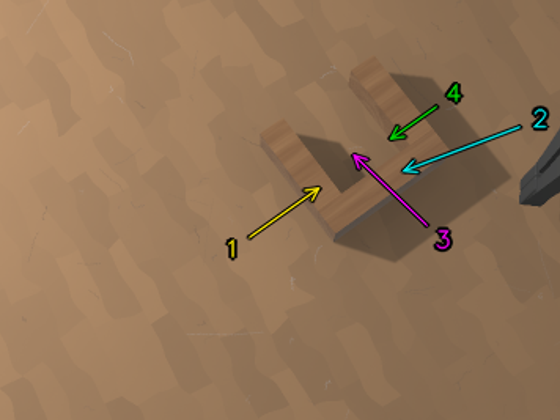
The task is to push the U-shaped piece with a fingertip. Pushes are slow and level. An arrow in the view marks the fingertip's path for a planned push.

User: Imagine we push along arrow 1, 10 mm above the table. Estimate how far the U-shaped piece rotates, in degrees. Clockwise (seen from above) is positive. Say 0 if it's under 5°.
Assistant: 0
